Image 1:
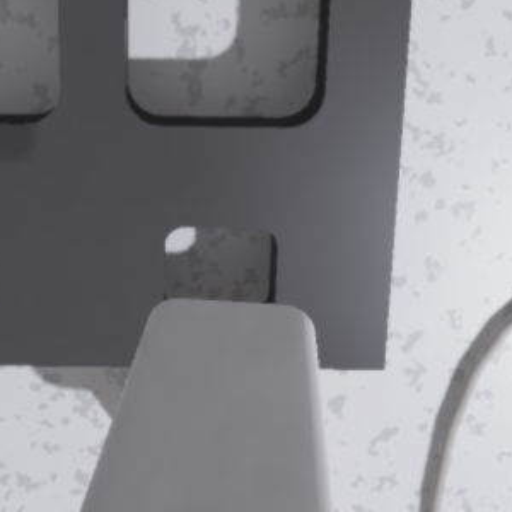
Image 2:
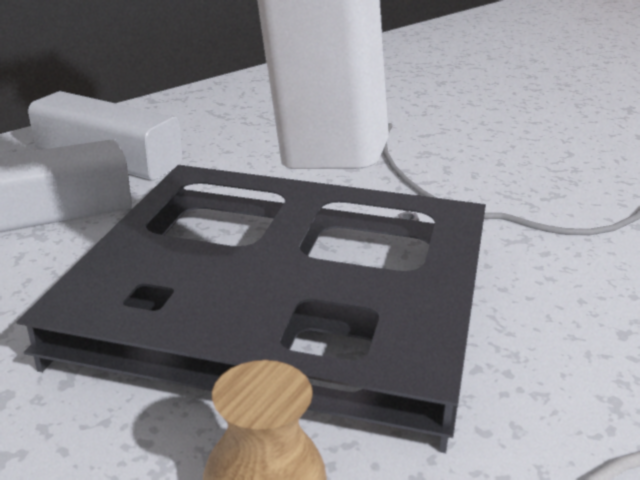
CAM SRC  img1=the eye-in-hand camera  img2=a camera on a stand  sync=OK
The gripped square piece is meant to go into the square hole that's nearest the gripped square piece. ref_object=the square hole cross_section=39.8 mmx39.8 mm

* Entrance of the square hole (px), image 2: (330, 327)
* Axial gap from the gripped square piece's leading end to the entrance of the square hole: 81 mm
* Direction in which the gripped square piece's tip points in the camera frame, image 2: [0.11, 0.88, 0.47]
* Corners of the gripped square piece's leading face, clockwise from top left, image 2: (304, 134), (388, 133), (373, 168), (279, 169)
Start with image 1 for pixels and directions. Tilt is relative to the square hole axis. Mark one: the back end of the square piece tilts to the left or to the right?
left
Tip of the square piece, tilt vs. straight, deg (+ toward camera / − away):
-2°
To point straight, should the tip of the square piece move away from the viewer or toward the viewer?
toward
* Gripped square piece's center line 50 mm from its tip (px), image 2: (323, 27)
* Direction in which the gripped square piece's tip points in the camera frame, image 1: [0.13, -0.18, 0.97]
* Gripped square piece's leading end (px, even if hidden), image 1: (229, 376)
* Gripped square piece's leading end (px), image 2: (336, 150)
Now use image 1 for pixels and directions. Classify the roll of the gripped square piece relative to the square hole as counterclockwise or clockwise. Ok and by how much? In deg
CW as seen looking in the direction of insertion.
Counterclockwise, 1°
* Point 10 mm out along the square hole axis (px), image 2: (331, 309)
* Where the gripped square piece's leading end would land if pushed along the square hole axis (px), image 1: (213, 246)
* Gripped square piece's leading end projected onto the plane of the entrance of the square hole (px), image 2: (331, 310)
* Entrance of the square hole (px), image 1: (220, 281)
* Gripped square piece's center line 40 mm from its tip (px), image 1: (217, 494)
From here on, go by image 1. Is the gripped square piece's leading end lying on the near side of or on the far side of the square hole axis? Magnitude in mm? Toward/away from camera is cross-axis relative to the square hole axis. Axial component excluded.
Near side, 13 mm
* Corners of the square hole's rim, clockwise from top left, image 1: (164, 227), (278, 228), (274, 333), (163, 331)
